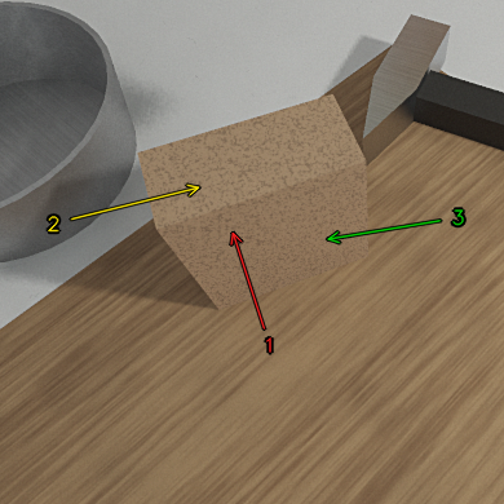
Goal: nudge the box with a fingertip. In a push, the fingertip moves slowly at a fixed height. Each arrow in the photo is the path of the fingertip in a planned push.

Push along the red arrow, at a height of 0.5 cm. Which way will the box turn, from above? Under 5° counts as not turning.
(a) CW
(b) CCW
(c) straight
a
